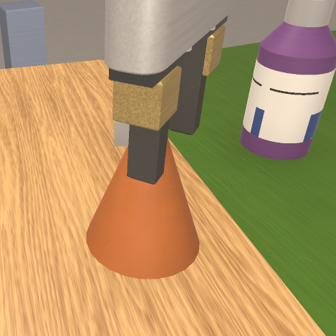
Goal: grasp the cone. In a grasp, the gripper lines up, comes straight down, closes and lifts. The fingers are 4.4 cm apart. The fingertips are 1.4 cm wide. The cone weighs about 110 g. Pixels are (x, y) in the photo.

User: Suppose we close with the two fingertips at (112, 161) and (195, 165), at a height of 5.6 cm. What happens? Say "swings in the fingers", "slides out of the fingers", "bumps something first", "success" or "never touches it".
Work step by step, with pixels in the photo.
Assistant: Way in: clear.
The fingers overlap it by 3.3 cm from their tips.
Width at the pads: 2.7 cm
Once gripped, the pads press on it about 20° from head-on.
Weight: about 110 g
Center of mass: (144, 206), 0.3 cm horizontally from the middle of where it's gripped
The pads can hold that.
Answer: success
